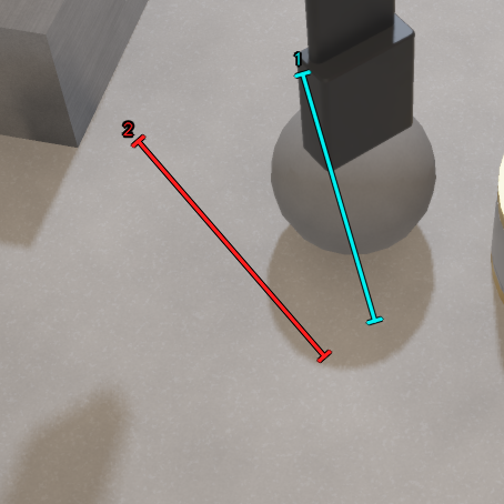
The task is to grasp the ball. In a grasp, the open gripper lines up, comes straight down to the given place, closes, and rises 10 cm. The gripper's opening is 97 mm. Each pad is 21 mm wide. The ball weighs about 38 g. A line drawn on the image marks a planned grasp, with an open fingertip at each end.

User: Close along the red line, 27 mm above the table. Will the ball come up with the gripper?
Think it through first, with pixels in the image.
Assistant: Open fingertips: (138, 141) and (324, 356)
Way in: clear.
Between the pads: nothing. They close 11 mm to the side of it.
Answer: No.
